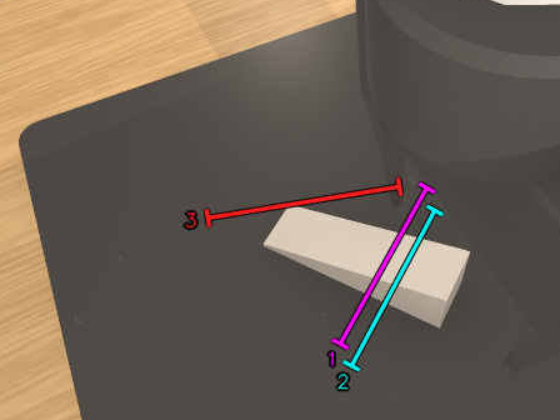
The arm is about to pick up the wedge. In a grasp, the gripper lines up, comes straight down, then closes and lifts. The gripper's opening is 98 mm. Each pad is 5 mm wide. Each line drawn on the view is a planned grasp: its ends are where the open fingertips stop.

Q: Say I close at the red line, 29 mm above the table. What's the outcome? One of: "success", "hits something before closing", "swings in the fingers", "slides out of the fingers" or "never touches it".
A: never touches it
